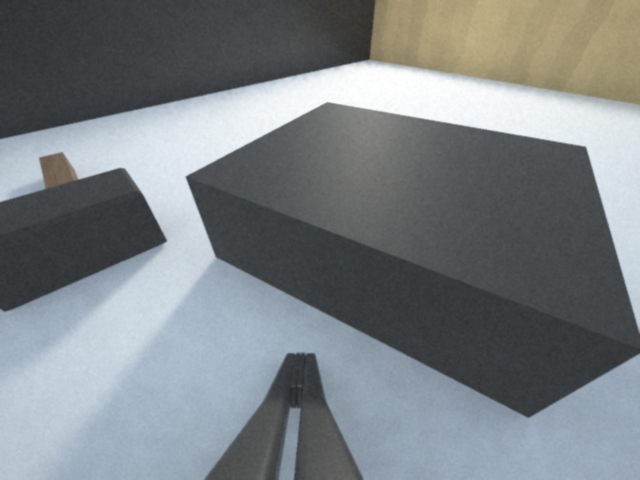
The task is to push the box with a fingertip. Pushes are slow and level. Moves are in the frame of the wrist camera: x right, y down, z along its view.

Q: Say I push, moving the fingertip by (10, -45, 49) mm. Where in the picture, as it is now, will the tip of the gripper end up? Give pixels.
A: (319, 269)

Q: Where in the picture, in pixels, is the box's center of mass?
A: (392, 204)

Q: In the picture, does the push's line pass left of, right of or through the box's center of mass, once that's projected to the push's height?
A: Left of it

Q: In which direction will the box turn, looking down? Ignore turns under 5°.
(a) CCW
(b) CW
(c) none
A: b
